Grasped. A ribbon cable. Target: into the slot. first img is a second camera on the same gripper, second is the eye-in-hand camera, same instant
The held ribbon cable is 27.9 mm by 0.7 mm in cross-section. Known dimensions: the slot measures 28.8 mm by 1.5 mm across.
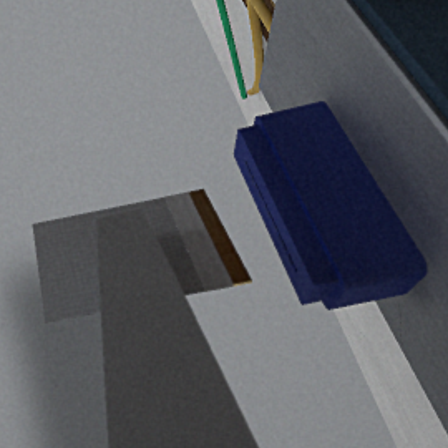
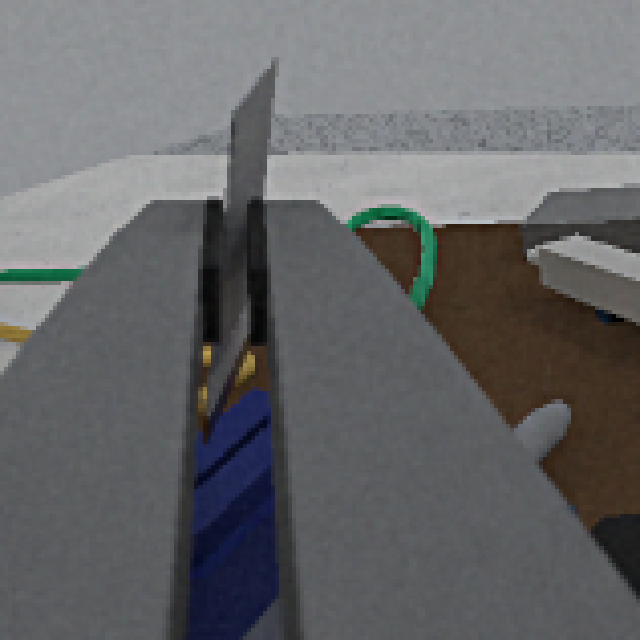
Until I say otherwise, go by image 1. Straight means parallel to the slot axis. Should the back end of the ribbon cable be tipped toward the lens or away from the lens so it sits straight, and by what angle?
Away from the lens, 3°
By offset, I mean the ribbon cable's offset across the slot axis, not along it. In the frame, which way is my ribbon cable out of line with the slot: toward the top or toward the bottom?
bottom
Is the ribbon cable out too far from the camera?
No
